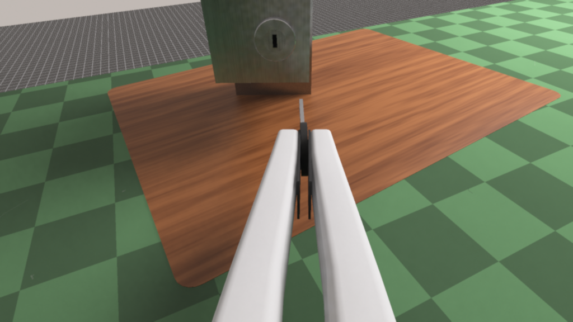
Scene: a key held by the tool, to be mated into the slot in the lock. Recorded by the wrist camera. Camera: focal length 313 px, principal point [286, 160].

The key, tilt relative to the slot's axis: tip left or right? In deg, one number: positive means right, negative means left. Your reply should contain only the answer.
-2
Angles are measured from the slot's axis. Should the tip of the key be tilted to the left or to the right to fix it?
The tip should be tilted to the right.
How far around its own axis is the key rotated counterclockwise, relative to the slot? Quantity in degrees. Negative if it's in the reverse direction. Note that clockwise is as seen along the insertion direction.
0
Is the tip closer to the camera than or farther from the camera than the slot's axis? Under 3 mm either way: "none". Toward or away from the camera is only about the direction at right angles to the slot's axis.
Farther
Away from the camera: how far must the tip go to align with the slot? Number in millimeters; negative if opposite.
-26.0
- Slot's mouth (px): [274, 41]
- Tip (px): [300, 101]
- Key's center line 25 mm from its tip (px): [302, 125]
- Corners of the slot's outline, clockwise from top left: [272, 34], [276, 34], [277, 47], [272, 47]
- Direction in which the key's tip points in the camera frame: [0.01, -0.62, 0.78]
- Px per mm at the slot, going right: 1.8
